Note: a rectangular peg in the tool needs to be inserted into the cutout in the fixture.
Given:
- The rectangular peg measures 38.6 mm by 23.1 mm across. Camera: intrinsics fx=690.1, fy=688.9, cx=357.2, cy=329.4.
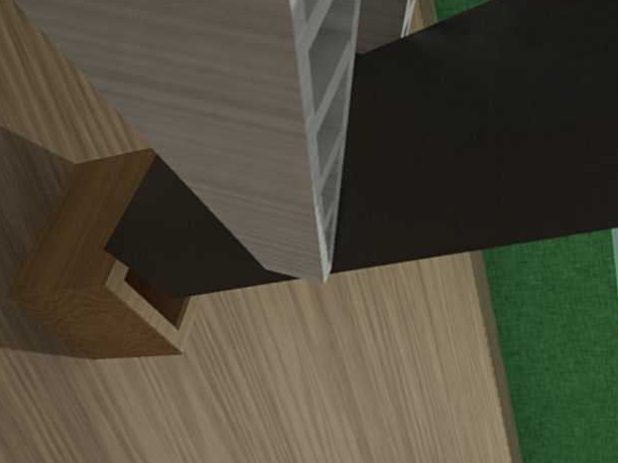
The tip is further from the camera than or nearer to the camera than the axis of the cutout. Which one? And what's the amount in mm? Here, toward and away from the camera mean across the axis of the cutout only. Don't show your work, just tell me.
nearer, 12.3 mm
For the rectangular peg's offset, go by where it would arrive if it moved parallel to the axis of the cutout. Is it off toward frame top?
Yes
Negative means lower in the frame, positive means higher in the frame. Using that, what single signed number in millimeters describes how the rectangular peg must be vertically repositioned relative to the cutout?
-9.1 mm
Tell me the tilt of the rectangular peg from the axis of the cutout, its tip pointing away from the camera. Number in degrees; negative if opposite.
15
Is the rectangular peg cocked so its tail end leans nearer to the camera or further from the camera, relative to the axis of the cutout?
nearer
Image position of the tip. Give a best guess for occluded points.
[166, 218]
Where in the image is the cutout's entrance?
[174, 249]
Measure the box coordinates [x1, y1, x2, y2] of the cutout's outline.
[126, 173, 214, 326]
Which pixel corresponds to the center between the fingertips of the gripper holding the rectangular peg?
[332, 184]
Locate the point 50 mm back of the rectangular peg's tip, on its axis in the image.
[293, 181]
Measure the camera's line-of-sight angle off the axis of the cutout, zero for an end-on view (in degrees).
51°
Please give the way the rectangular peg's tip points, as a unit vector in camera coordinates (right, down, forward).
[-0.76, 0.07, 0.65]
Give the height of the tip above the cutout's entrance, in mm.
9.0 mm
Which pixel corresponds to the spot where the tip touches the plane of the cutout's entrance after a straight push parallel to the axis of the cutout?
[141, 222]
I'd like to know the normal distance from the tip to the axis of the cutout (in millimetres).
15.3 mm
